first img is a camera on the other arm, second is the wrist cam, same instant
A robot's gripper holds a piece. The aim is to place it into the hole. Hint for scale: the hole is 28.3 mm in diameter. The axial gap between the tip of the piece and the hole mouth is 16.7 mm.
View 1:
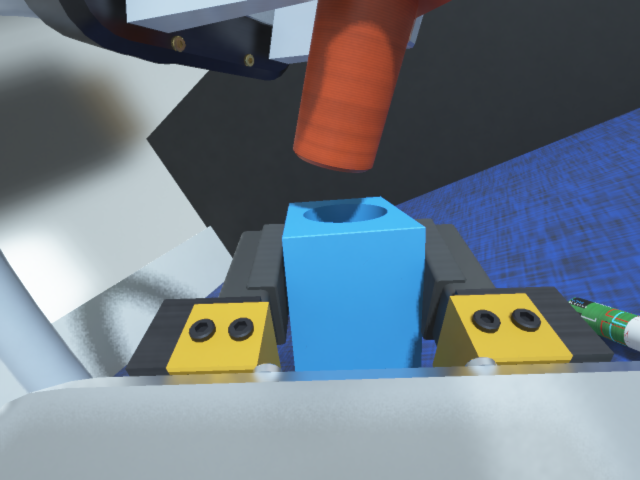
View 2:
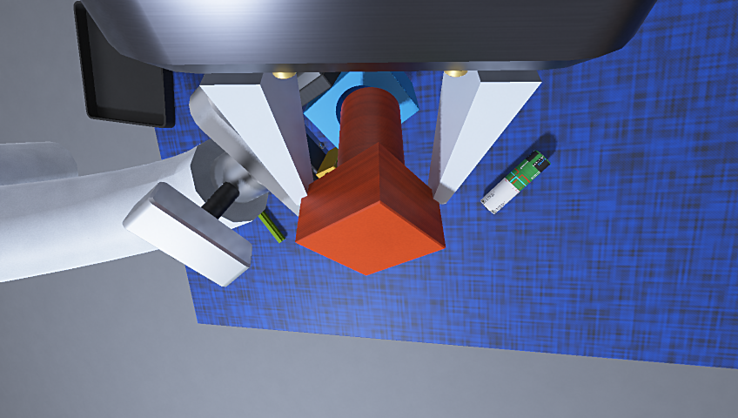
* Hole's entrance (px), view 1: (345, 212)
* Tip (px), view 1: (332, 160)
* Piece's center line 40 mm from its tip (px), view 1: (362, 27)
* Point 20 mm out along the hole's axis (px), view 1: (342, 151)
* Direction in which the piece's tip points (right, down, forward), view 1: [-0.21, 0.88, 0.43]
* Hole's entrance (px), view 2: (362, 112)
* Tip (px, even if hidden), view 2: (370, 110)
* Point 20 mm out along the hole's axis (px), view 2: (360, 128)
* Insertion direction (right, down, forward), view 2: [0.02, -0.61, 0.80]
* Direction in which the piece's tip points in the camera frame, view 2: [0.00, -0.82, 0.57]
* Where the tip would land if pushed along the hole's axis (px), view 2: (370, 98)
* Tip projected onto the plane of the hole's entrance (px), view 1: (334, 207)

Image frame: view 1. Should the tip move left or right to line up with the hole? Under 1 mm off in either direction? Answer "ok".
Right

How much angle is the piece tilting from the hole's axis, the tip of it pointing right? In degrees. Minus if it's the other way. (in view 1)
-16

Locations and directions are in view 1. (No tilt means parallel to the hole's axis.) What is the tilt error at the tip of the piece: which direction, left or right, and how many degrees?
Left, 16°

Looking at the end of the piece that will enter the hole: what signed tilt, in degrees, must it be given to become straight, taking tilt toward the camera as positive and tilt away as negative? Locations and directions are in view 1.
10°

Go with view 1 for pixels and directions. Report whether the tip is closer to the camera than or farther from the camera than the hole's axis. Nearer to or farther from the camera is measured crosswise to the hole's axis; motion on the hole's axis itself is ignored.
Farther

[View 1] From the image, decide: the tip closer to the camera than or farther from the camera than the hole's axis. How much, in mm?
Farther, 7.9 mm

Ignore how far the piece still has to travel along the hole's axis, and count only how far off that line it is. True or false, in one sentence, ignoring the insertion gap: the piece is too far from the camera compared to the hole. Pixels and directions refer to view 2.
False, it is not too far from the camera.

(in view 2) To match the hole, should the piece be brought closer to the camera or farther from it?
Farther
